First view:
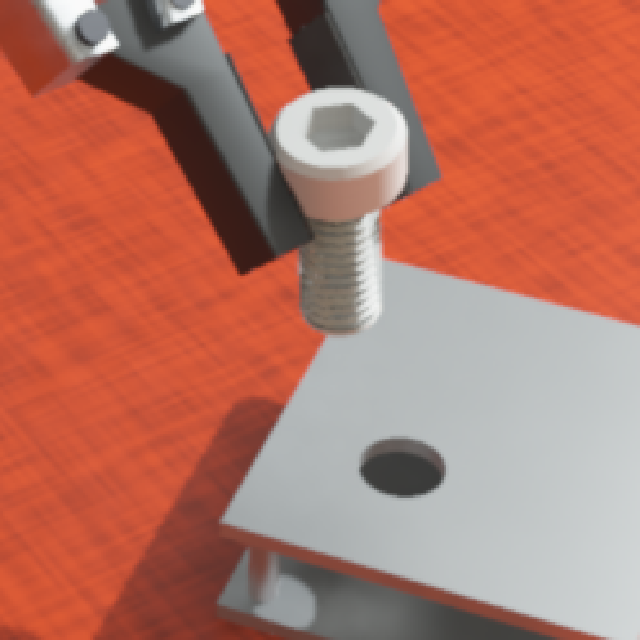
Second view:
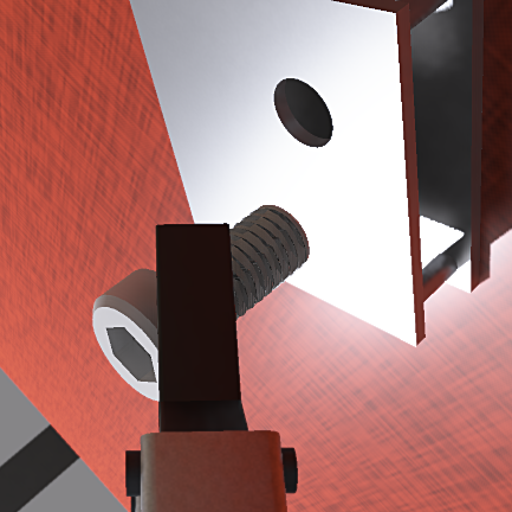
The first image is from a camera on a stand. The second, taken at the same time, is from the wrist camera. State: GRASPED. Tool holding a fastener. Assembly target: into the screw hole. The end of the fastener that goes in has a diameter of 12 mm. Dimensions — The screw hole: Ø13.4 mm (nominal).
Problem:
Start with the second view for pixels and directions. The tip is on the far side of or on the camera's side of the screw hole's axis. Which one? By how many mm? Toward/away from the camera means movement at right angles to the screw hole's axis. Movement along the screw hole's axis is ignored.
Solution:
Camera's side, 6.1 mm
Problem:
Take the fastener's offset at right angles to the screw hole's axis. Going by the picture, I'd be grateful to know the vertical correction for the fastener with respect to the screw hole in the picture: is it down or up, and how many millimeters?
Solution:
Up, 13.4 mm
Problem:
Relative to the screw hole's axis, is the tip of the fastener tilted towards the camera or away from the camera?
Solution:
Away
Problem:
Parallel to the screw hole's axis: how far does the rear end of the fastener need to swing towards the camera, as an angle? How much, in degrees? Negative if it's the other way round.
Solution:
-6.5
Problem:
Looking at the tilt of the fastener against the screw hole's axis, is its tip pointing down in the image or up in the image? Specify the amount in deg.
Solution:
Down, 1.9°
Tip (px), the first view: (340, 310)
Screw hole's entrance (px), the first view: (402, 467)
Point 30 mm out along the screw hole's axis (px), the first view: (423, 309)
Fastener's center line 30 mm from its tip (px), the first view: (337, 145)
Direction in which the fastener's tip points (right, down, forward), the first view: [0.08, 0.57, 0.82]
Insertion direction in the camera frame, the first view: [-0.01, 0.63, 0.78]
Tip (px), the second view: (282, 235)
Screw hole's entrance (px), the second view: (302, 113)
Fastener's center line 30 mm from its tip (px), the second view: (146, 342)
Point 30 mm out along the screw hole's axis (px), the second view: (178, 211)
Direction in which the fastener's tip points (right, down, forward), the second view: [0.71, -0.56, 0.42]
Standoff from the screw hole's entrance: 21.4 mm
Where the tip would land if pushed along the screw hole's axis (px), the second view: (369, 161)
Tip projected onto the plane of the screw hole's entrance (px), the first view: (329, 420)
